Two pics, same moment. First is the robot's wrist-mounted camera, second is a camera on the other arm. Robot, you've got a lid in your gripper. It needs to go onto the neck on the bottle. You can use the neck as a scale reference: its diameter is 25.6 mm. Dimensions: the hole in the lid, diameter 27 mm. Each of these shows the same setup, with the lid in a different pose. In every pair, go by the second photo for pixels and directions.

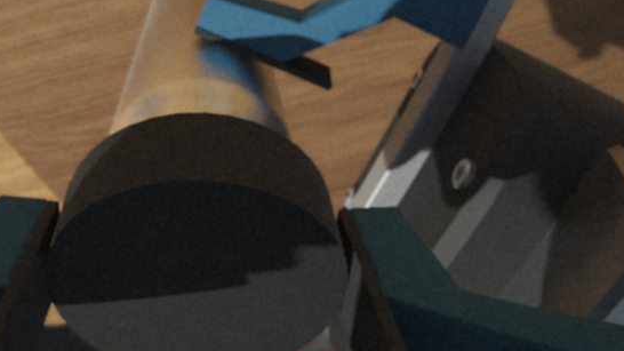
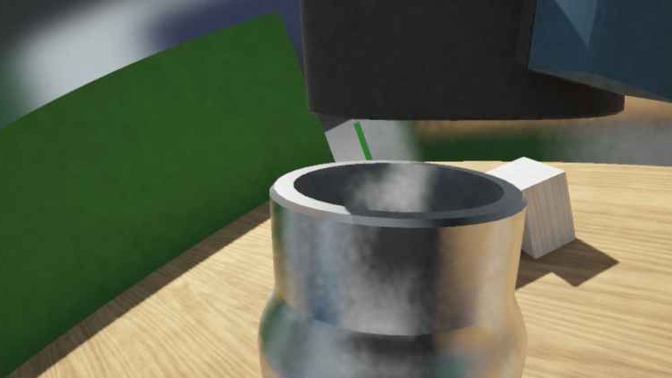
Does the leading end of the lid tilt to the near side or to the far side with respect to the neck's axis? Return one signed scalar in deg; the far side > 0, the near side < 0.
+2

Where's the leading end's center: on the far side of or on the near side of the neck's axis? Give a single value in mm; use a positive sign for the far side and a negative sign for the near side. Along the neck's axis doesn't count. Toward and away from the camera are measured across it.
+3
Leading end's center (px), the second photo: (466, 101)
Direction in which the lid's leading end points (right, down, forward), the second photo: [0.05, 0.91, 0.40]
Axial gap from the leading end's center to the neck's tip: 8 mm

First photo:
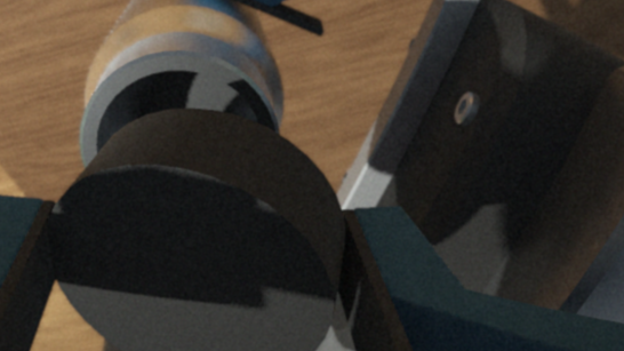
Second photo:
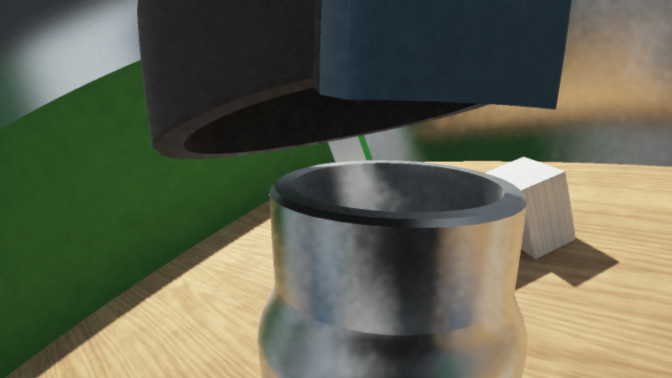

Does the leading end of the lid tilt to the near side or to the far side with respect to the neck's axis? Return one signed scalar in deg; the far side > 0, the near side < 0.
-13

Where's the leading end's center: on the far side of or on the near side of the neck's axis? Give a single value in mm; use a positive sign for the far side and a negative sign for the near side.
-6
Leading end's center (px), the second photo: (345, 118)
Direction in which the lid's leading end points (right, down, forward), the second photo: [0.18, 0.97, 0.16]
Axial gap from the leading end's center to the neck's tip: 7 mm

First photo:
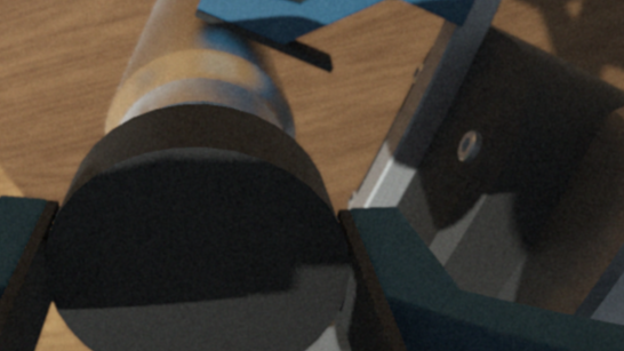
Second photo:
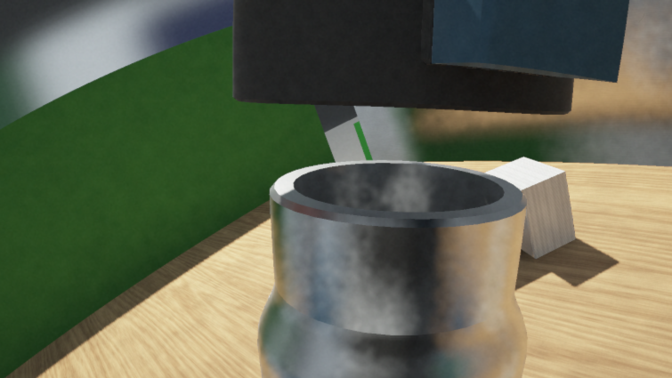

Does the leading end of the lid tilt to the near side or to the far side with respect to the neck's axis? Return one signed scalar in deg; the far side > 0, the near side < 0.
0

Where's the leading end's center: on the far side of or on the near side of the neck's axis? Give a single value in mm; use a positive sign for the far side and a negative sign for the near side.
0
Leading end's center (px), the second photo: (402, 97)
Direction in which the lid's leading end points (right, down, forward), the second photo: [-0.04, 0.93, 0.37]
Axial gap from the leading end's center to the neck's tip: 8 mm

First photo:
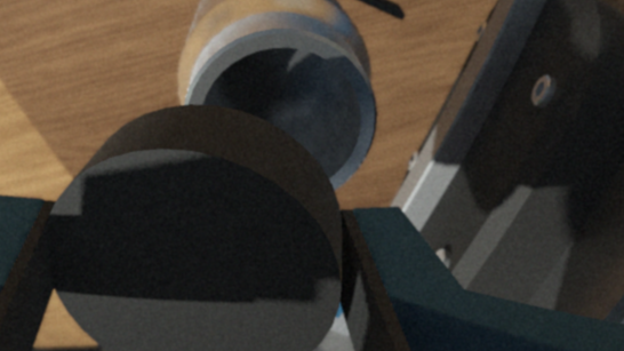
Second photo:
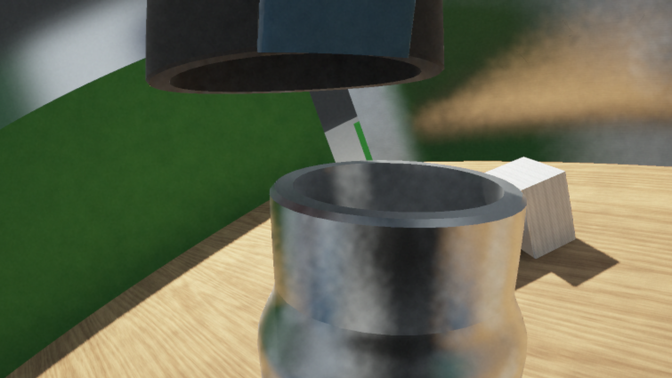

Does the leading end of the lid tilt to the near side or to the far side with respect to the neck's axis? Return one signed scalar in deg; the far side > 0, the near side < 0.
-8

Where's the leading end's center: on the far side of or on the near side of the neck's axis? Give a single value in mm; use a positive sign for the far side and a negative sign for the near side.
+6
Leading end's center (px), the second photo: (295, 76)
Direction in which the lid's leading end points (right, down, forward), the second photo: [0.02, 0.97, 0.25]
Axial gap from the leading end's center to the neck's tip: 10 mm
